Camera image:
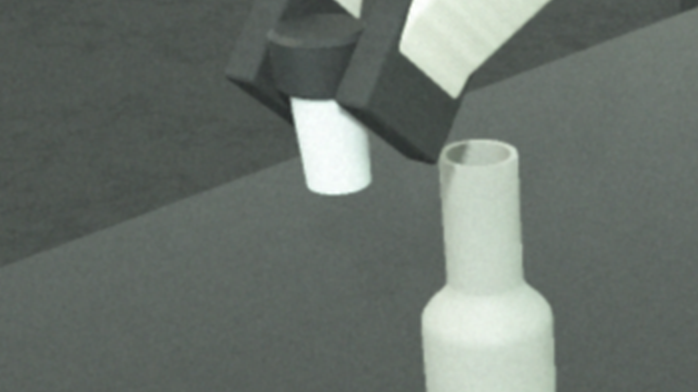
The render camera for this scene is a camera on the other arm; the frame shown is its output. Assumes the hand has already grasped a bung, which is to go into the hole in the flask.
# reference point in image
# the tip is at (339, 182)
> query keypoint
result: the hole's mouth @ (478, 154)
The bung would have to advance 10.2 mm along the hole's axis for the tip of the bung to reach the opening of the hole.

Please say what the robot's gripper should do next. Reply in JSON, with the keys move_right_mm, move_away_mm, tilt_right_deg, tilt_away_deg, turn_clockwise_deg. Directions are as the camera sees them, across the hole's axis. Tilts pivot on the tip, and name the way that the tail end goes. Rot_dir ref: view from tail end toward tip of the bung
{"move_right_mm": 24.6, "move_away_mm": 35.7, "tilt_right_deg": 1, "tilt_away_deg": -1, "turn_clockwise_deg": 0}
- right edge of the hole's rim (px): (510, 152)
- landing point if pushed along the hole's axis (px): (344, 237)
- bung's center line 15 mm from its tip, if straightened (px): (330, 97)
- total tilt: 2°
